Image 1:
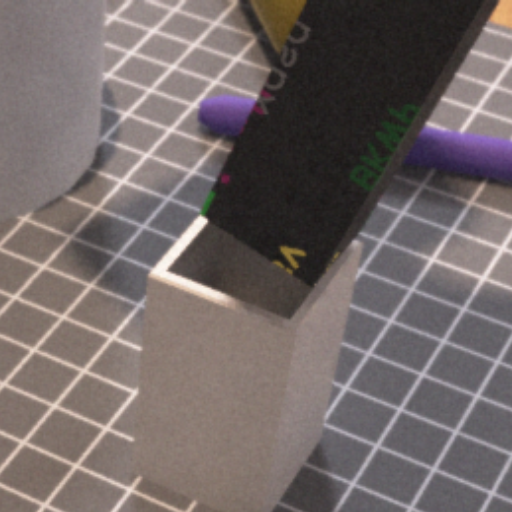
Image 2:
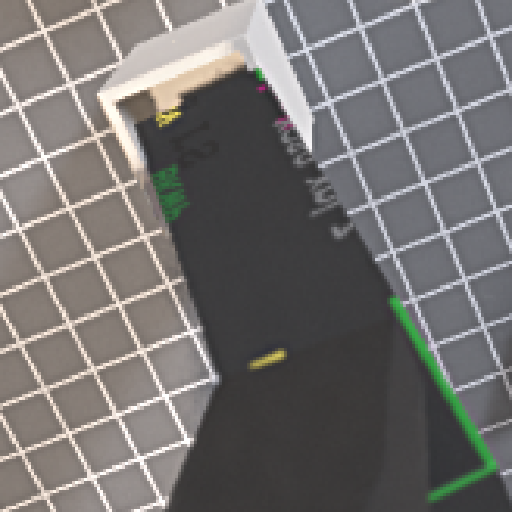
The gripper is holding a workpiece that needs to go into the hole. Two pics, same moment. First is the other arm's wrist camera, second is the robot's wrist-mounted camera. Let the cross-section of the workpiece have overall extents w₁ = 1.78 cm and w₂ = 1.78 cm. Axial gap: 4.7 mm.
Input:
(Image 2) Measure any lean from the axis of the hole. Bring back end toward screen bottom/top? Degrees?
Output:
Toward screen top, 9.8°

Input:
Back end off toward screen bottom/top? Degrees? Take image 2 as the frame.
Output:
Toward screen bottom, 9.8°

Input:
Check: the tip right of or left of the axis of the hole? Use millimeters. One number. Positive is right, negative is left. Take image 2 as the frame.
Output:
2.9

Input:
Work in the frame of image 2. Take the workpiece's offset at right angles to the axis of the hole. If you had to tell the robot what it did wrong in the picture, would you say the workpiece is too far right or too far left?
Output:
I'd say it's too far right.

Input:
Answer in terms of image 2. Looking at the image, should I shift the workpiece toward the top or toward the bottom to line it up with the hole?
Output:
Shift it toward the top of the image.

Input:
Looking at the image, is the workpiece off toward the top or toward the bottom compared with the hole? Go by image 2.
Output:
It's off toward the bottom of the image.

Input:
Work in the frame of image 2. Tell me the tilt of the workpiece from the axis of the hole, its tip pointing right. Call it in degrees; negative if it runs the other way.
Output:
-14.3

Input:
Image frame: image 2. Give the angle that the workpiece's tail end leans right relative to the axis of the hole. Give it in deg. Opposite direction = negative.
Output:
14.3

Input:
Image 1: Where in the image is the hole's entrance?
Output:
(257, 257)

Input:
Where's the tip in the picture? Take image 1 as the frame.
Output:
(281, 224)

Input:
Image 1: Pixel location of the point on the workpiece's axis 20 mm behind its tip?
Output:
(348, 102)

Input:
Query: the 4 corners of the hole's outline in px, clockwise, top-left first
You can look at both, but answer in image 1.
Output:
(226, 198), (347, 243), (290, 319), (165, 270)

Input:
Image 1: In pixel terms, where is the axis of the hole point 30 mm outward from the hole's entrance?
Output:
(287, 64)

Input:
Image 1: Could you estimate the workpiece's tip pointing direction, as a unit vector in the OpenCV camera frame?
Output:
[-0.32, 0.62, 0.71]

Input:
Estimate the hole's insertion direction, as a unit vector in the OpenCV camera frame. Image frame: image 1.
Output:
[-0.03, 0.65, 0.76]

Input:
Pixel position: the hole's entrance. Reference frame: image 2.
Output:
(204, 138)

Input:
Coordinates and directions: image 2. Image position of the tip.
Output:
(223, 151)

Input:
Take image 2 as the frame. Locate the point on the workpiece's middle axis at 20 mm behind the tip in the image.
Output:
(254, 217)

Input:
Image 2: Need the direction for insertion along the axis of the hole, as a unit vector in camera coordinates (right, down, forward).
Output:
[-0.02, -0.33, 0.94]

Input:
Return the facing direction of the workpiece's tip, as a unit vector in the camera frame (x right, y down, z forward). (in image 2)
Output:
[-0.27, -0.47, 0.84]

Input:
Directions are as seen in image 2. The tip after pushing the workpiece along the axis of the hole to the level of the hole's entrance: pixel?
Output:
(226, 142)

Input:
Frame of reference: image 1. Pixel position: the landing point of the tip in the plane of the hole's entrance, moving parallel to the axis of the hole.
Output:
(276, 251)
